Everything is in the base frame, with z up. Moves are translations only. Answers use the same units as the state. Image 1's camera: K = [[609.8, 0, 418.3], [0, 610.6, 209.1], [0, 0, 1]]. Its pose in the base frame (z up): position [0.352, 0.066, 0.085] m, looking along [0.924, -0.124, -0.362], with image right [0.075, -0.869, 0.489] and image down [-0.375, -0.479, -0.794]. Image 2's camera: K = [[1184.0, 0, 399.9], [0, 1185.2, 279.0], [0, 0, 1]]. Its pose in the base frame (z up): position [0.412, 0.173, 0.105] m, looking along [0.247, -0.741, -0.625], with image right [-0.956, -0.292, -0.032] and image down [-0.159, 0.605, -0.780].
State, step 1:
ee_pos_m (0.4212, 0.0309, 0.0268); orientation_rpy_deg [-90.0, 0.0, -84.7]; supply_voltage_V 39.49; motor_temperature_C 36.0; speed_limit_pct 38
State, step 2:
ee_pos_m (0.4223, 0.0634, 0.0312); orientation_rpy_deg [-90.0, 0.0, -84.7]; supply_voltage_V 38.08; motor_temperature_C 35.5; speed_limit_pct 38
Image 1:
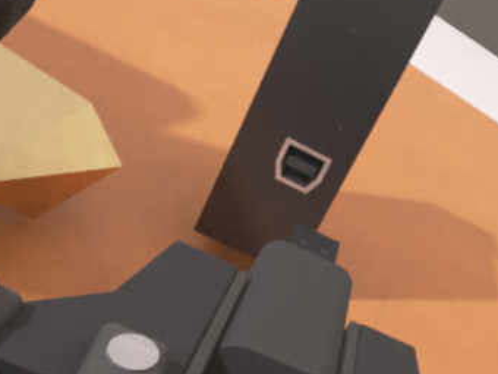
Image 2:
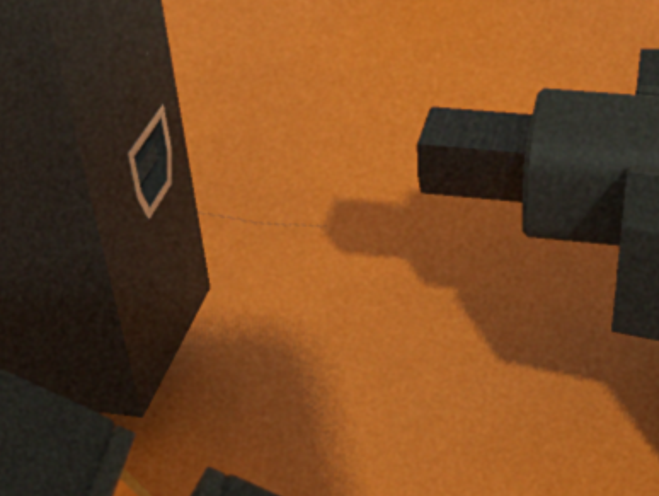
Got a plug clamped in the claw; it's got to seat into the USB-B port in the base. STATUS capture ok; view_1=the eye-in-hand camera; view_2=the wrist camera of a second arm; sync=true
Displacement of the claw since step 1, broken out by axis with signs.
(0.0011, 0.0325, 0.0044)

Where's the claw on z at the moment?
0.0312 m

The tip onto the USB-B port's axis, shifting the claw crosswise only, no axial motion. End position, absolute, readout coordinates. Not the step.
(0.4216, 0.0708, 0.0313)

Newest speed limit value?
38%
